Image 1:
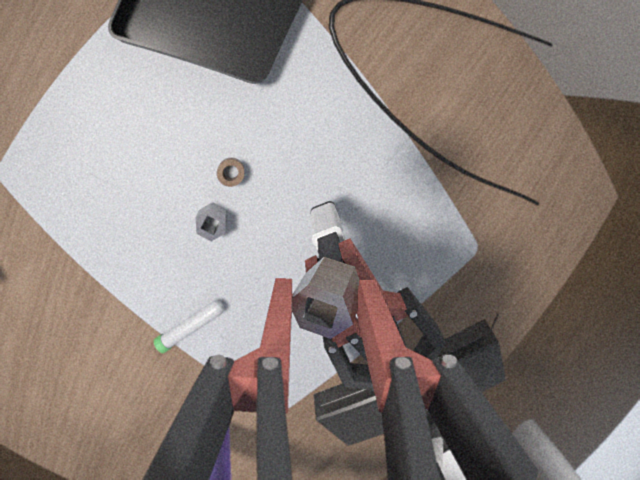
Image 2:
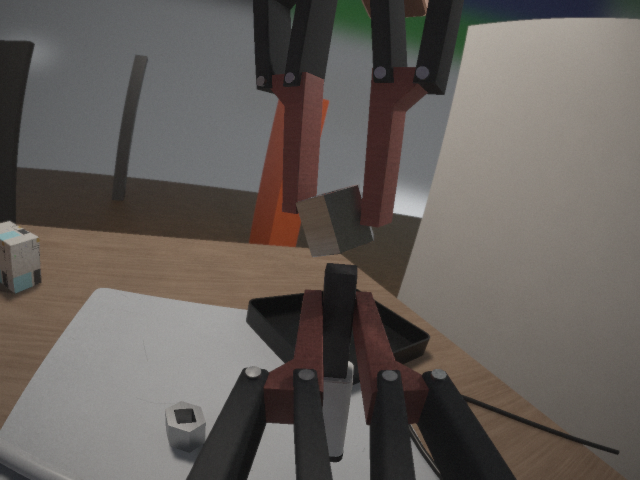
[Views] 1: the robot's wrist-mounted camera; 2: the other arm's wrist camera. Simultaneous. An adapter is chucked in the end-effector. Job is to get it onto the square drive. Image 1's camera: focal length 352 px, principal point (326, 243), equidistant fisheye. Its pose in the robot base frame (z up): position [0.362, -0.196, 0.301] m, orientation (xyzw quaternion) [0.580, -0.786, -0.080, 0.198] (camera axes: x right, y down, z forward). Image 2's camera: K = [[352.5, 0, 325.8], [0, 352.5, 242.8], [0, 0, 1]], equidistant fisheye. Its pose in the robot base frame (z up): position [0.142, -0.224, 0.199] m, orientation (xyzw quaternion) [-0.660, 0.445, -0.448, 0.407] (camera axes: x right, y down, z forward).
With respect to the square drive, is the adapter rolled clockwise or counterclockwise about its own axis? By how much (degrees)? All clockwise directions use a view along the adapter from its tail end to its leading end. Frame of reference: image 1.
33° clockwise

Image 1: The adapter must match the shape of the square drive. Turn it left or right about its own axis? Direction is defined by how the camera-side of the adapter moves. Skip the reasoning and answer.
Left

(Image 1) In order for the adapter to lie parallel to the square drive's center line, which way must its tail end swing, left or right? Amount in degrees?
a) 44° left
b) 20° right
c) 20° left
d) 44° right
b

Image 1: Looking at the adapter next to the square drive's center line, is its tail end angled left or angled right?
Left

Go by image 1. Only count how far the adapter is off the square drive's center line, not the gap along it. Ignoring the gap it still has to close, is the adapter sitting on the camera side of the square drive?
Yes

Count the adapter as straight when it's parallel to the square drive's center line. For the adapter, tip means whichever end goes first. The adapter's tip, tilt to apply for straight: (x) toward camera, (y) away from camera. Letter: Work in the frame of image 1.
y

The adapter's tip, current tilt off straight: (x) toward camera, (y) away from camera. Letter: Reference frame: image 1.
x

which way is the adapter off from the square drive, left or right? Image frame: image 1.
left

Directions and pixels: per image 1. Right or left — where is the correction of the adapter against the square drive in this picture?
Right

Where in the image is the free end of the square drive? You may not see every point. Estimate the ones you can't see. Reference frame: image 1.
(336, 283)

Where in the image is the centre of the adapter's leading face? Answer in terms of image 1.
(334, 283)

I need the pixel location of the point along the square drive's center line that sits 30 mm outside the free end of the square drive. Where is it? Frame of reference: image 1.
(342, 319)

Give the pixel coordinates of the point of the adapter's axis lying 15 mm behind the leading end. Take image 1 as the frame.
(324, 302)

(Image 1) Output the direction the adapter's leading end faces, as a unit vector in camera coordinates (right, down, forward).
[0.29, -0.47, 0.84]

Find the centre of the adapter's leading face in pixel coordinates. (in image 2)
(344, 245)

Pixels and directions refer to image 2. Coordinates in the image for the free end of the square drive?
(341, 268)

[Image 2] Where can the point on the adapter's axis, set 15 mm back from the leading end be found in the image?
(333, 210)

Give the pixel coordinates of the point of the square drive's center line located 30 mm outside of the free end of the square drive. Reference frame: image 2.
(347, 193)

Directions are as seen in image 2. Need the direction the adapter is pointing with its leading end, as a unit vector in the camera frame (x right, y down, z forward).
[0.28, 0.95, 0.16]

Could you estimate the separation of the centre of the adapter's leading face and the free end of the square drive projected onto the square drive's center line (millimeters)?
8.0

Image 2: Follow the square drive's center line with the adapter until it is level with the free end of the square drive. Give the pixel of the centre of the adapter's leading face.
(342, 264)

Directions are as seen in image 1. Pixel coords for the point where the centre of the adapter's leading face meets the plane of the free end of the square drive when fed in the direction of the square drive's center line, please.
(333, 274)
